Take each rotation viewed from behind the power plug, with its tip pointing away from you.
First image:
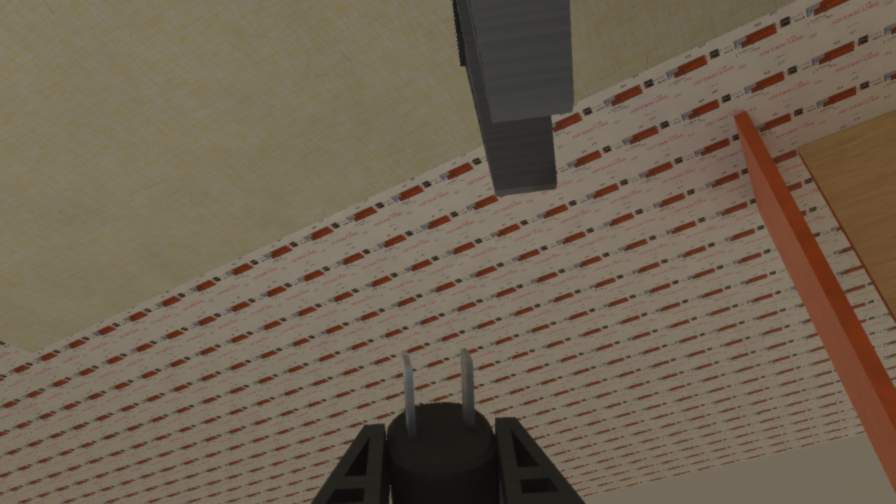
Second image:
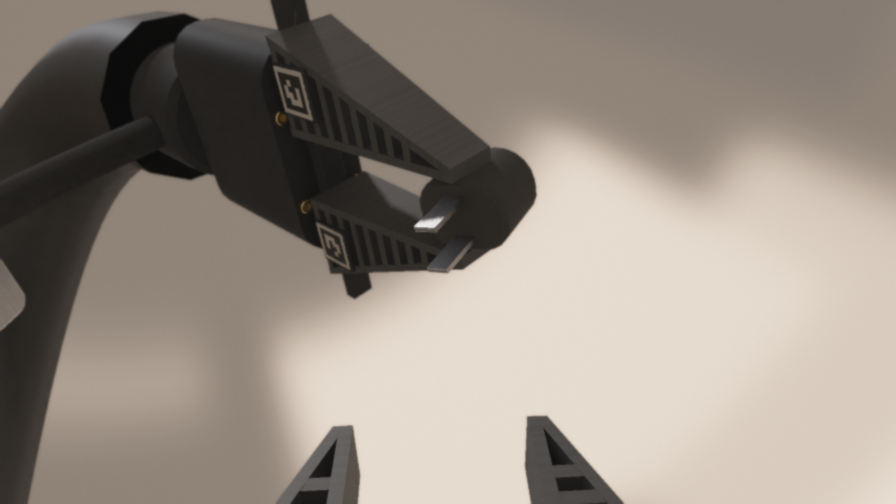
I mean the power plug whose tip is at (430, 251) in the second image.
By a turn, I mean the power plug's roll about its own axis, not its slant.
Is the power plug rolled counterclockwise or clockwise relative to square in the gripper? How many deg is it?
clockwise, 8°

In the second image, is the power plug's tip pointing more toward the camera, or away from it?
toward
